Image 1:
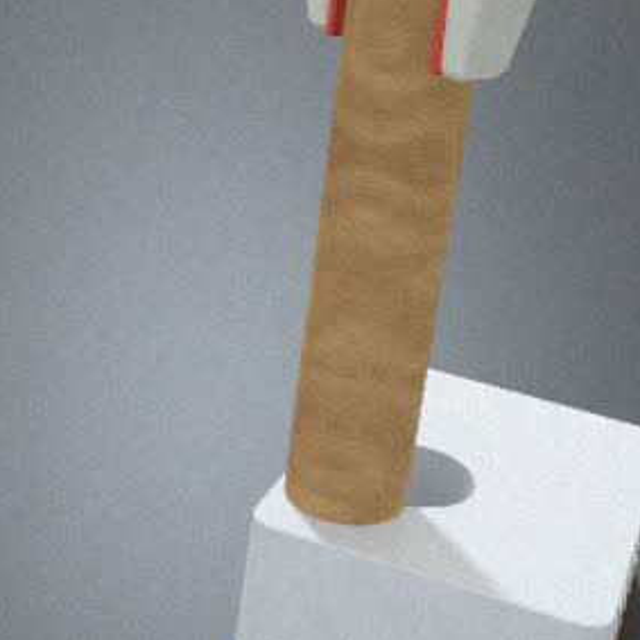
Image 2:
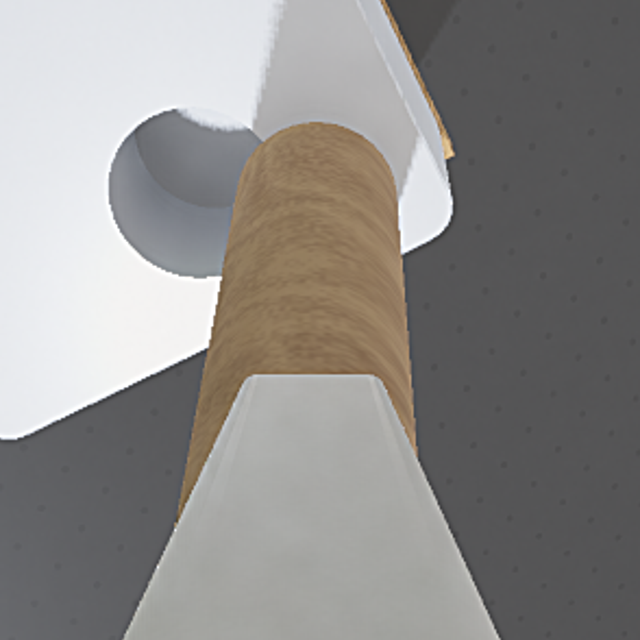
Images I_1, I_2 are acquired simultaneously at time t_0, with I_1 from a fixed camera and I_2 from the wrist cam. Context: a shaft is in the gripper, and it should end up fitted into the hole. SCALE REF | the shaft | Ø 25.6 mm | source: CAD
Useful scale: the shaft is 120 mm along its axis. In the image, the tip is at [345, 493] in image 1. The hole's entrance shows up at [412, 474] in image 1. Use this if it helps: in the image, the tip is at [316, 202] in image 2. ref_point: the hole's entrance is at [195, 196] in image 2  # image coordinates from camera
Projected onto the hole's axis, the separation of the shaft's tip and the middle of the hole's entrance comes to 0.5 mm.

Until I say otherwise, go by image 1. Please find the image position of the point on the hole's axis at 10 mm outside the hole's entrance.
[419, 433]
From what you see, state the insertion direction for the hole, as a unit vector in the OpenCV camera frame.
[-0.16, 0.93, 0.32]
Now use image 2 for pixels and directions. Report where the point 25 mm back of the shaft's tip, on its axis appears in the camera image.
[313, 268]
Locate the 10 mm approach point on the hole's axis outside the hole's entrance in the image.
[189, 218]
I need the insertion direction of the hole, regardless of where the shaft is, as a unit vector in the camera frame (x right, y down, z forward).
[0.03, -0.58, 0.82]
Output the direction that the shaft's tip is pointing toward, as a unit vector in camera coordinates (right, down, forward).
[0.03, -0.60, 0.80]
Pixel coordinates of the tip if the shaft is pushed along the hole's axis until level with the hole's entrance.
[316, 201]
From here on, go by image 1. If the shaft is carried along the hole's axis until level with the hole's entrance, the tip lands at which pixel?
[344, 495]
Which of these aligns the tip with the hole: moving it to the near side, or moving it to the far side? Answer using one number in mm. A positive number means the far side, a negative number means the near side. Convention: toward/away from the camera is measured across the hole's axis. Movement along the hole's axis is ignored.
14
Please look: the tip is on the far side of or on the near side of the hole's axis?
near side
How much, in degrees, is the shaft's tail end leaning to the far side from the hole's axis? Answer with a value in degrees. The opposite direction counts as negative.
1
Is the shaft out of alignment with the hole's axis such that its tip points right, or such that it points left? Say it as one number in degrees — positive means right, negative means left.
1
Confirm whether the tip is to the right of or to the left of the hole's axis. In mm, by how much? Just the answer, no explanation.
13 mm left
